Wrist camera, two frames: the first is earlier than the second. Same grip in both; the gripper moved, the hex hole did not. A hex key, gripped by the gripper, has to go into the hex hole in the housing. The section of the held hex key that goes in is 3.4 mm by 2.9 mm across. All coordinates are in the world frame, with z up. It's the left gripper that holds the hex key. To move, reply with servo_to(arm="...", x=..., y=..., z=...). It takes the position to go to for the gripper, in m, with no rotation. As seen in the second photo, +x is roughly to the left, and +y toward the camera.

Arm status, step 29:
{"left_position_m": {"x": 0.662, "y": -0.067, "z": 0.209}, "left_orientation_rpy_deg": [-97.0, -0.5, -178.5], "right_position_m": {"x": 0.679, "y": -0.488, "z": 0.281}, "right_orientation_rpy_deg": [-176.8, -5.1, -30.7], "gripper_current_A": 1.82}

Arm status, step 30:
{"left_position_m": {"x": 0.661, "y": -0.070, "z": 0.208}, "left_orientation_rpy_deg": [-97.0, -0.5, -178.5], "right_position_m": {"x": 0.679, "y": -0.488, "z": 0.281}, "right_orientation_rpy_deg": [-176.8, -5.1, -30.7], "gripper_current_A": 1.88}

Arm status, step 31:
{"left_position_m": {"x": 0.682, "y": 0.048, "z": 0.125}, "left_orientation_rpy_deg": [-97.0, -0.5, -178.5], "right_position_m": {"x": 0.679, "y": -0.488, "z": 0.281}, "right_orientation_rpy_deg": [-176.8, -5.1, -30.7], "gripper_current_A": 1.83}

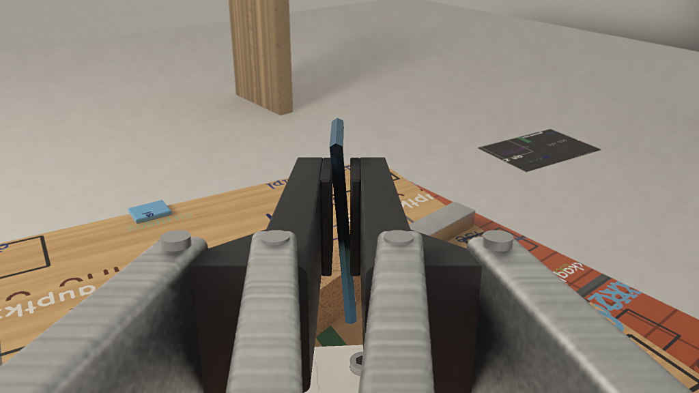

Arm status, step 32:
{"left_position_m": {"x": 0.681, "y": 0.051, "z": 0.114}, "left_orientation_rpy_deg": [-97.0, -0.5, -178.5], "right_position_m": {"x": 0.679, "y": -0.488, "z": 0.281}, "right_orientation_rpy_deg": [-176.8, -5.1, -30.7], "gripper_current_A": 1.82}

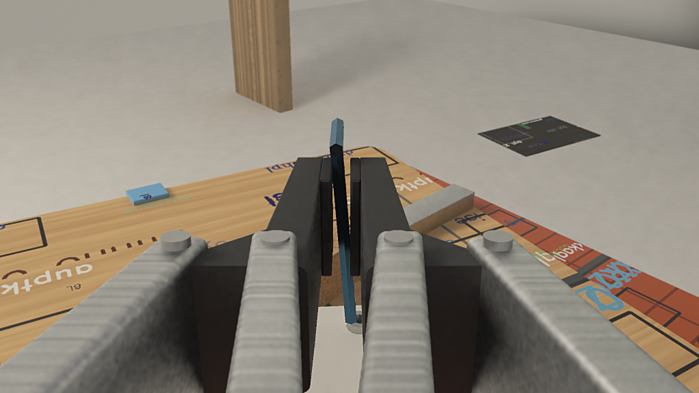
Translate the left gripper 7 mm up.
servo_to(arm="left", x=0.681, y=0.051, z=0.121)

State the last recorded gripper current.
1.82 A
